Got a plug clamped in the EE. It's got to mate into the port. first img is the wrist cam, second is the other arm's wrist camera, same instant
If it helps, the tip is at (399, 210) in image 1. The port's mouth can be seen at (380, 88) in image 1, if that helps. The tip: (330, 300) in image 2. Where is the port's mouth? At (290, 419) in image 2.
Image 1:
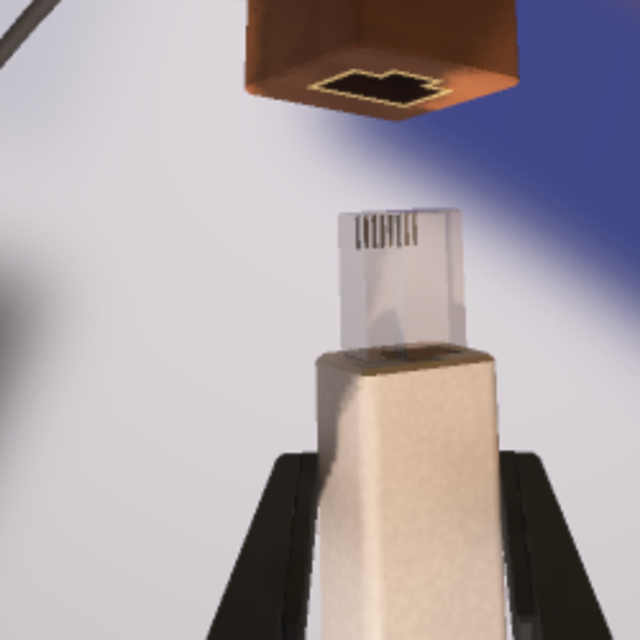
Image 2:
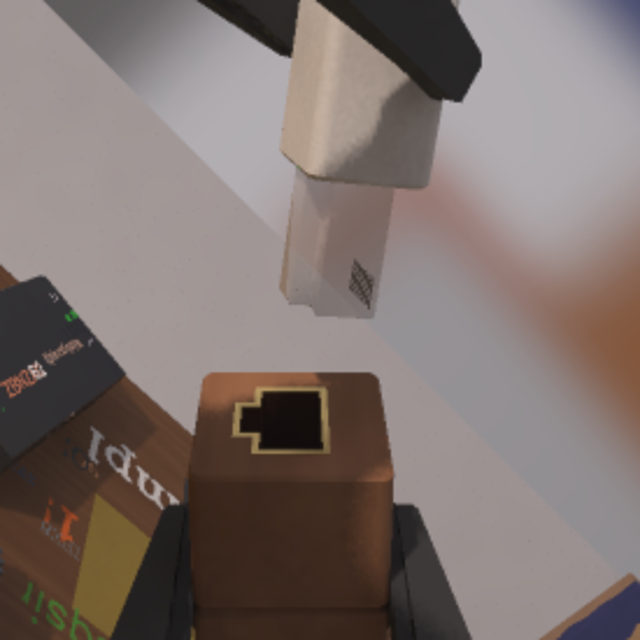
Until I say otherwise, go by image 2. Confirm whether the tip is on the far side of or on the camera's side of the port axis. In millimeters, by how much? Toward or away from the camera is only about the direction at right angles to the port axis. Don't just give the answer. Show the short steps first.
Image 2: tip at (330, 300), port at (290, 419)
Image 1: tip at (399, 210), port at (380, 88)
Let g be the gap along the axis, d the offset away from image 2's camera, and s the offset to the right in image 2
s ≈ 4.3 mm
In image 2 it looks 13.0 mm out along the axis: 0.85 g + 0.53 d - 0.01 s = 13.0
In image 1 it looks 2.0 mm across the axis (right is positive): 0.77 d - 0.64 s = 2.0
Solving: g = 11.5 mm, d = 6.2 mm
=> Far side, 6.2 mm

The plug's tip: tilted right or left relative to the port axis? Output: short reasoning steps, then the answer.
Tip at (330, 300)
20 mm back along its center line: (357, 126)
If it were straight, that would be at (333, 130)
The difference has a component of 24.9 px right
At about 9.29 px/mm, that's 24.9 / 9.29 = 2.7 mm
Its tail end leans asin(2.7 / 20) = 8° that way, so its tip points left
=> Left

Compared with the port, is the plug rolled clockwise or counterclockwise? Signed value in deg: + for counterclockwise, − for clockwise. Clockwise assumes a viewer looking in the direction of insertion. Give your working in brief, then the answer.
Across its tip, its midline runs from (293, 298) to (367, 303)
Matched to the port, that would run from (292, 295) to (369, 305)
So it's rolled about 12° counterclockwise
=> +12

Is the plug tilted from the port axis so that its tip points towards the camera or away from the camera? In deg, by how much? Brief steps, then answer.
If it were straight, the plug would be seen about 64° from end-on
It's seen about 73° from end-on
Its tail end leans 73 - 64 = 9° away from the camera, so its tip points towards the camera
=> Towards, 9°
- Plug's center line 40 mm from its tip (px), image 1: (412, 602)
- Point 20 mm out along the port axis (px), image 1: (381, 283)
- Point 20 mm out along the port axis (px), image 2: (290, 253)
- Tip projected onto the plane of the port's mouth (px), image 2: (329, 391)
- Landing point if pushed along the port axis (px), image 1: (398, 106)

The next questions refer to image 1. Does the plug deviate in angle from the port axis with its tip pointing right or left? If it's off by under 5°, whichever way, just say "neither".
neither
